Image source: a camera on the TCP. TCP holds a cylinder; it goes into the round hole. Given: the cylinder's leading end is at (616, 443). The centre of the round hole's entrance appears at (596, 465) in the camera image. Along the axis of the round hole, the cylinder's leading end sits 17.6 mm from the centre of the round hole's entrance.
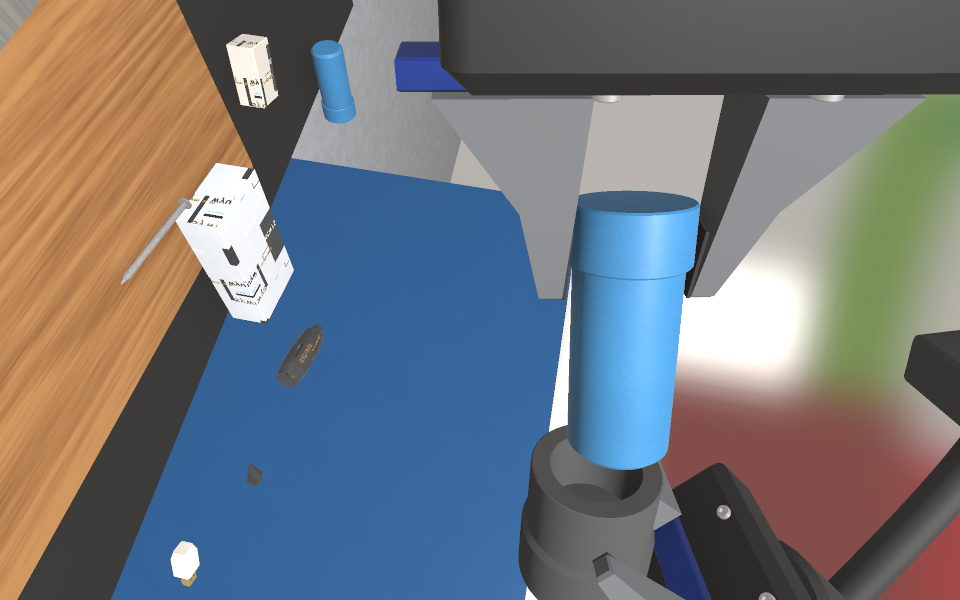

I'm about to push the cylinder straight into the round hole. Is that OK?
No. Swing the cylinder's tail end 5 degrees right and 7 degrees to the near side, pivoting on its tip. Shift the cylinder 4.5 mm left and 8.7 mm to the far side. Then slide it straight in.
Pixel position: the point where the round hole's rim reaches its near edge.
(589, 500)
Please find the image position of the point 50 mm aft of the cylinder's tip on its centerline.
(627, 267)
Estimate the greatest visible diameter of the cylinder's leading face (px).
86 px
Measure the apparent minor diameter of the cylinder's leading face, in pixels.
48 px
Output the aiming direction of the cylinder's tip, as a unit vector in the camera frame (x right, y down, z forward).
[0.03, 0.94, 0.33]
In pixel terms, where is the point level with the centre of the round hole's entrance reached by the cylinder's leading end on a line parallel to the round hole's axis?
(608, 490)
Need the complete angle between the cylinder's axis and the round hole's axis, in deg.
8 degrees
